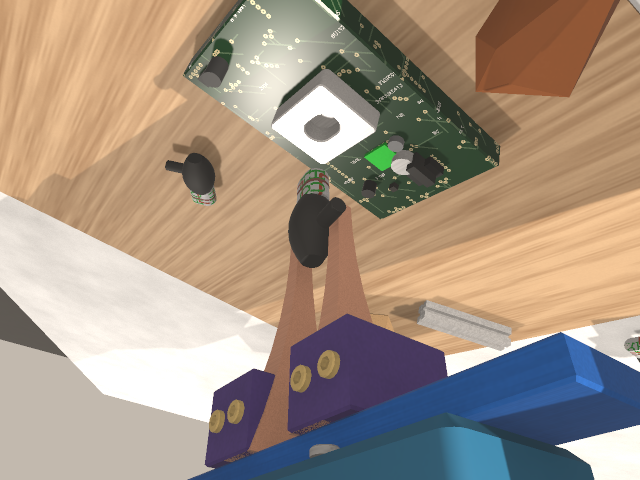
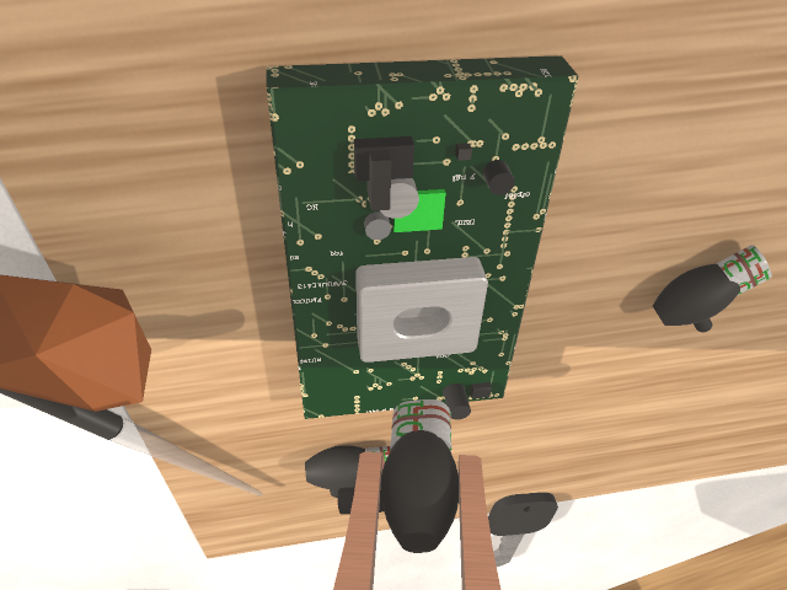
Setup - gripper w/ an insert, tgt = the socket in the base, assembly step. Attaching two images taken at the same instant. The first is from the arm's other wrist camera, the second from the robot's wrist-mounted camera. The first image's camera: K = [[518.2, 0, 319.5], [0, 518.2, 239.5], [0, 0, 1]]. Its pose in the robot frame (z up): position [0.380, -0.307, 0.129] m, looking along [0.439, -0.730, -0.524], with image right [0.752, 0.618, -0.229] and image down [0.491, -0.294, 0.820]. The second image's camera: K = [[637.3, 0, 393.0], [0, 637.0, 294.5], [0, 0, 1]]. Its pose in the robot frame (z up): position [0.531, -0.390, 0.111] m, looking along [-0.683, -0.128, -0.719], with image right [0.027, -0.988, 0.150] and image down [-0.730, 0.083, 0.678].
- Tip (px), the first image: (313, 180)
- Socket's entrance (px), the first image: (321, 128)
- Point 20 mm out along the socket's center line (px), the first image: (306, 177)
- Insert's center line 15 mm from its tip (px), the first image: (312, 222)
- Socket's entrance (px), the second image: (422, 323)
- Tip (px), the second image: (421, 412)
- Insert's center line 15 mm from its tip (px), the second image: (420, 477)
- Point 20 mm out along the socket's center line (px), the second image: (441, 396)
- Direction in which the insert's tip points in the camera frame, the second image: [0.05, -0.58, 0.81]
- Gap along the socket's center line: 23.3 mm
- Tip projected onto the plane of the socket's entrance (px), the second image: (401, 324)
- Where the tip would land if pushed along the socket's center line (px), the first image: (331, 122)
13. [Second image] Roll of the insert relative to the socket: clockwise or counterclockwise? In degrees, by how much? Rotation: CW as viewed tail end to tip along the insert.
Counterclockwise, 11°
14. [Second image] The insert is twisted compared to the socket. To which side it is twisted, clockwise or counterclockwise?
Counterclockwise
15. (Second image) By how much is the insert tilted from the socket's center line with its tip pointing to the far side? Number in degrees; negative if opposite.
10
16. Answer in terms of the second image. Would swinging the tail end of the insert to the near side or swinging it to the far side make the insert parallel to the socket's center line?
Far side
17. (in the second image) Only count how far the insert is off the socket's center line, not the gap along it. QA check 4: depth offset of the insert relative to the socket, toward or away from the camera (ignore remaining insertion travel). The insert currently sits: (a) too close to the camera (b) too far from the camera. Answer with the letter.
a
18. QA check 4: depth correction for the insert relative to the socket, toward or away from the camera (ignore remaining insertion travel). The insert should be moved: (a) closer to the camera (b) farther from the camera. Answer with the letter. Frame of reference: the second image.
b
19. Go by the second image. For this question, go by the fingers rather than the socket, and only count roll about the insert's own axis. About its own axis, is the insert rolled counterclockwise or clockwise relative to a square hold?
Counterclockwise
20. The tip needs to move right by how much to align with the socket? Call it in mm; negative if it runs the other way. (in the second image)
4.3
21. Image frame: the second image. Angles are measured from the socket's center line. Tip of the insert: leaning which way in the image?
Right
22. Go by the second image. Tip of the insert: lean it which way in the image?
Left
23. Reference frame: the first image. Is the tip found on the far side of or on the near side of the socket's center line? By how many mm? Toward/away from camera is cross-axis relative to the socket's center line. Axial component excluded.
Near side, 3.9 mm
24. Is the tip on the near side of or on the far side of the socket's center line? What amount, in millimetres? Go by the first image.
Near side, 3.9 mm
